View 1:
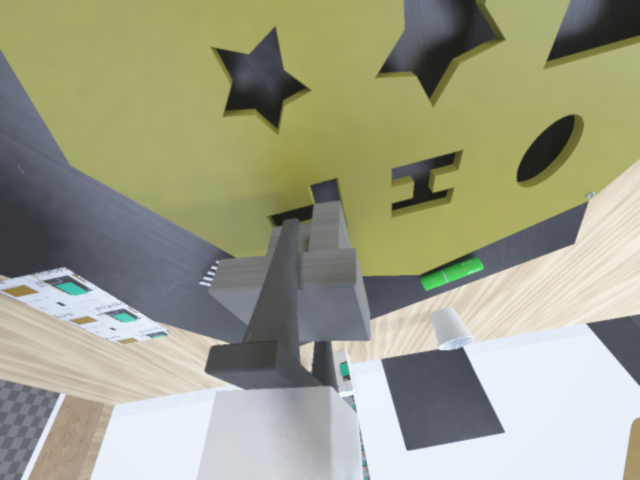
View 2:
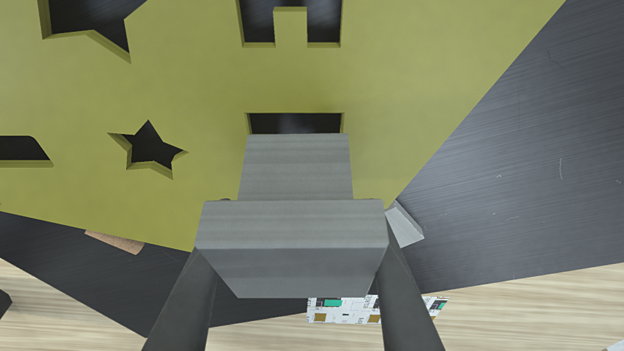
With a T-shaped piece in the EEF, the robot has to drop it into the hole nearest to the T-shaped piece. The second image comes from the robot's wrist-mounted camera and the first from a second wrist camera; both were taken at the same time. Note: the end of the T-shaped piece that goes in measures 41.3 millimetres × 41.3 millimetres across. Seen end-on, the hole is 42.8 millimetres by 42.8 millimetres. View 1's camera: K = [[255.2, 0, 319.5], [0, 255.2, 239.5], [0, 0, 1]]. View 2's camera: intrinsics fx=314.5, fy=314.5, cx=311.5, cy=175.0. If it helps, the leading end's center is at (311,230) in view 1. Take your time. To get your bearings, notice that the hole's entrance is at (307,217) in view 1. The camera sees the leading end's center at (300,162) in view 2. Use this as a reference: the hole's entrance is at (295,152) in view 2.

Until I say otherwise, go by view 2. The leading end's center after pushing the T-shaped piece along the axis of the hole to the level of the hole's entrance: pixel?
(300,151)
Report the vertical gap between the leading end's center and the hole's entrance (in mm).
8.5
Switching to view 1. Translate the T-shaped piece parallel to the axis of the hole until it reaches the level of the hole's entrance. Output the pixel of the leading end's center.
(309,219)
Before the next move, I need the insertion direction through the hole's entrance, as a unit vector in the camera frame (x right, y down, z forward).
[-0.14, -0.74, 0.65]
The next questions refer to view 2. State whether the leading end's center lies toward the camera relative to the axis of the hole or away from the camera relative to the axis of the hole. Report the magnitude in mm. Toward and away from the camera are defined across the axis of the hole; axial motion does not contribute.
0.8 mm toward
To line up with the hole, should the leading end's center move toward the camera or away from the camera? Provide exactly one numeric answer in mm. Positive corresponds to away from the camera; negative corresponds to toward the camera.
0.8
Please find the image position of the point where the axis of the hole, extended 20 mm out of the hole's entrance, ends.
(294,180)
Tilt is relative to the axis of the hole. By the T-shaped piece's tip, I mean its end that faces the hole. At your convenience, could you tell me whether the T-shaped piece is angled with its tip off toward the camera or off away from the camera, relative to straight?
Toward
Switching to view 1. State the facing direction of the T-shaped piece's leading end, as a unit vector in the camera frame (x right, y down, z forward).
[0.07, -0.78, 0.63]
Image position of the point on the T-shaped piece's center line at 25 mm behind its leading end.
(306,266)
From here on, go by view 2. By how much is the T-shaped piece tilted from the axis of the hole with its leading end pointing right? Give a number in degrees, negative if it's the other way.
-1
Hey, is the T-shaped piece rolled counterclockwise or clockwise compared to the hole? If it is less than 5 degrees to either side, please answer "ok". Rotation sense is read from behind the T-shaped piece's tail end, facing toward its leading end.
ok
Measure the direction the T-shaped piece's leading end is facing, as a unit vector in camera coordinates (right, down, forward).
[0.00, -0.81, 0.58]
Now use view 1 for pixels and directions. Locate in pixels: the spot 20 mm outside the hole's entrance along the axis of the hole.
(311,242)
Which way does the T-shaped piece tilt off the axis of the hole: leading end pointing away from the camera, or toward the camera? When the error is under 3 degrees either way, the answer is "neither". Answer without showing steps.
neither
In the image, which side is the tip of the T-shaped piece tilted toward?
Right
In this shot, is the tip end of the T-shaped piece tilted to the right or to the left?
It's tilted to the right.
